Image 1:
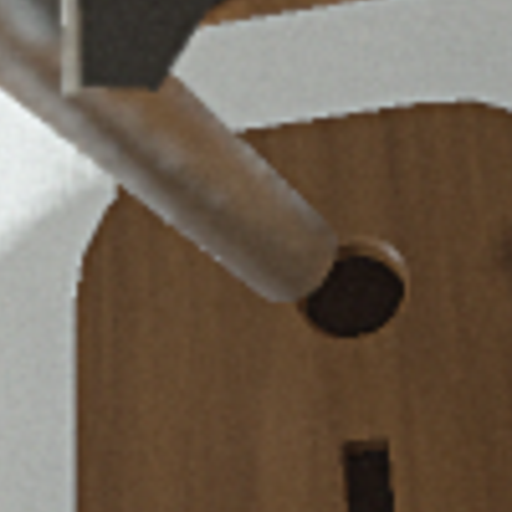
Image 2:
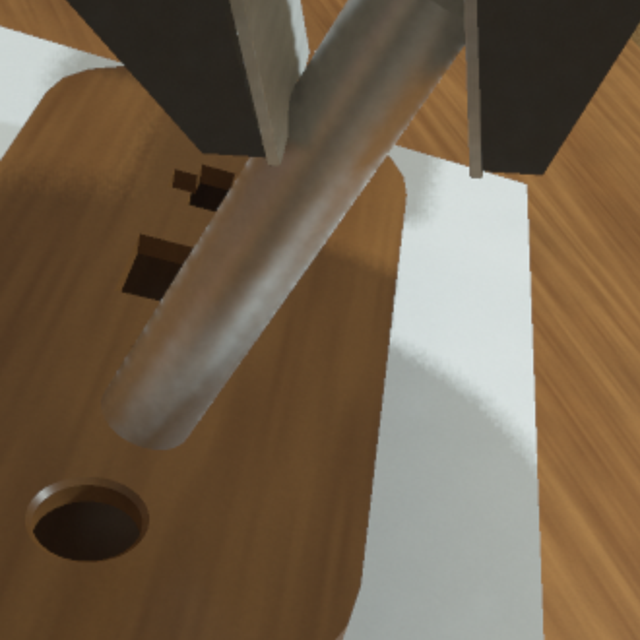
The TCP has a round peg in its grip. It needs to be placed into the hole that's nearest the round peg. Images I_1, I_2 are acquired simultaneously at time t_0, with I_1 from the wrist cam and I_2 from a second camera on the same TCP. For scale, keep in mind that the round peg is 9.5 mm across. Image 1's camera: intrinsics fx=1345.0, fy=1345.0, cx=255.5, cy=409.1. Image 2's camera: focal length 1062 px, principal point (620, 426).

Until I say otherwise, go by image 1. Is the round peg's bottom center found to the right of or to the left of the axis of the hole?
left

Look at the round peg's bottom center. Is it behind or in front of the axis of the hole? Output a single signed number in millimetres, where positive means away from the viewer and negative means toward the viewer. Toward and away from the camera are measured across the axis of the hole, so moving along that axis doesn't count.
-2.4

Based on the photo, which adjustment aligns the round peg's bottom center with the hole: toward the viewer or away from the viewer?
away

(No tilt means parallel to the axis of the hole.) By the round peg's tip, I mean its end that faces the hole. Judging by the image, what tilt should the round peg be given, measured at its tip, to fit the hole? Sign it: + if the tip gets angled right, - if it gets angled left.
-17°

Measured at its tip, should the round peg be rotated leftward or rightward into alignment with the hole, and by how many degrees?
Leftward, 17°
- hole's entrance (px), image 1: (351, 287)
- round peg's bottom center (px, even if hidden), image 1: (296, 260)
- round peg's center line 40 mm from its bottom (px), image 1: (44, 41)
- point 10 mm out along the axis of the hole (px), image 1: (338, 242)
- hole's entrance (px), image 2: (88, 518)
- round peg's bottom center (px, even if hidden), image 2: (143, 420)
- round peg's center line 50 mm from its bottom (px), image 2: (381, 61)
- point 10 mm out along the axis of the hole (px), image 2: (94, 458)
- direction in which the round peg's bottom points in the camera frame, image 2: [-0.63, 0.61, 0.49]
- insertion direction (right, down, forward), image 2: [-0.37, 0.70, 0.62]
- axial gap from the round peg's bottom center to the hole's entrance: 13.7 mm
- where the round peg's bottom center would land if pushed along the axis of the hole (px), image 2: (132, 502)
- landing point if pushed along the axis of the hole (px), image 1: (318, 320)

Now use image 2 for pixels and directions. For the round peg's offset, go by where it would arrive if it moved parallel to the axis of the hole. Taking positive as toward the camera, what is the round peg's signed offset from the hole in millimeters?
-2.7 mm

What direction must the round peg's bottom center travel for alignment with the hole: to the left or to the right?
left

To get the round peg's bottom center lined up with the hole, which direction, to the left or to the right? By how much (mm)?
left, 4.3 mm
